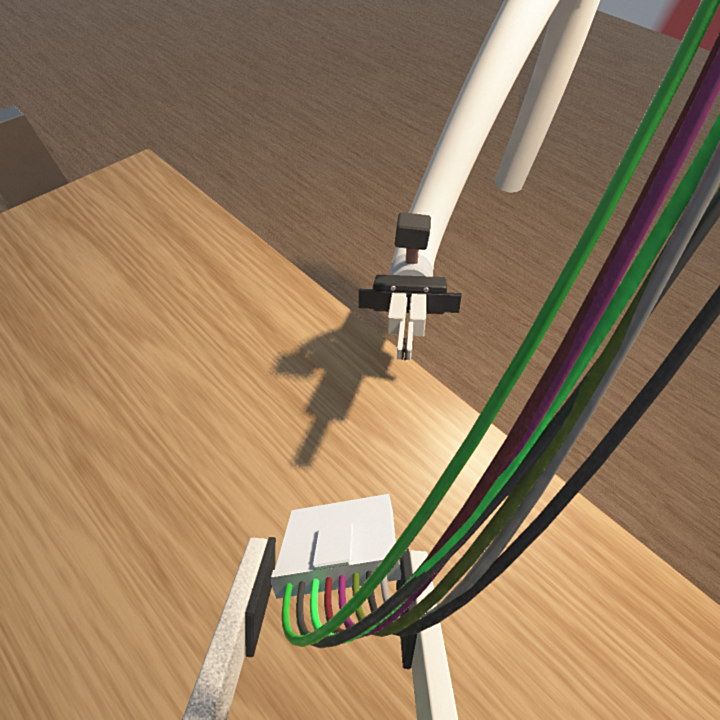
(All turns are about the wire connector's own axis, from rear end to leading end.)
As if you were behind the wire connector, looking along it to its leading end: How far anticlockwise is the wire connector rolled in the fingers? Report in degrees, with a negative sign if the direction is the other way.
17
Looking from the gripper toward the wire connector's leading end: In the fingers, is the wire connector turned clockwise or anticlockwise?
Anticlockwise
